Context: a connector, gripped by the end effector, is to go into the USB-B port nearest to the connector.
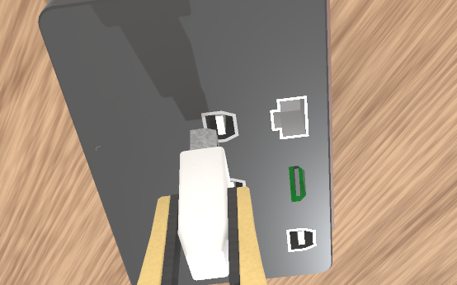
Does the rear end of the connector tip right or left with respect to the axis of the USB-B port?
Right
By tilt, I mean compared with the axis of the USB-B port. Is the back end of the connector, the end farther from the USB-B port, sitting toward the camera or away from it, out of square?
Away from it
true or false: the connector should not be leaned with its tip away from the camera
false
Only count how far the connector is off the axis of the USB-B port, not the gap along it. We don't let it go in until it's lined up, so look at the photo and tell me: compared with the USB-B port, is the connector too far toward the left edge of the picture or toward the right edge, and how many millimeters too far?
Toward the left edge, 4 mm
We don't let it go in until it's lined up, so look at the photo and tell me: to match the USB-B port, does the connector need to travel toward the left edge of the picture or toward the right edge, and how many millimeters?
Toward the right edge, 4 mm
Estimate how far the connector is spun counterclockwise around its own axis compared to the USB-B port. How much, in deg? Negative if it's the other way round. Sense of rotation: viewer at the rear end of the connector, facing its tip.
+0.7
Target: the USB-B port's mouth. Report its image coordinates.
(220, 126)
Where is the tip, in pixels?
(205, 138)
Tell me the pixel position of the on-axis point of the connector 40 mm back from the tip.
(207, 245)
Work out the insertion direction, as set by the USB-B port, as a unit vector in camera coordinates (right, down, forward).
[-0.02, -0.63, 0.78]
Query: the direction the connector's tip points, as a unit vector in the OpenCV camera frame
[-0.05, -0.73, 0.69]
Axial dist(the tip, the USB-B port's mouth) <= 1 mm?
No
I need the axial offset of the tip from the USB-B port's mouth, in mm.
7 mm
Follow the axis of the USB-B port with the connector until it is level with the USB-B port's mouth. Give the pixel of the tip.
(205, 127)
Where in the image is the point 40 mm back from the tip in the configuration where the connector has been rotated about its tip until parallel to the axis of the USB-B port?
(201, 229)
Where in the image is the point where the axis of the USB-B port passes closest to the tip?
(220, 138)
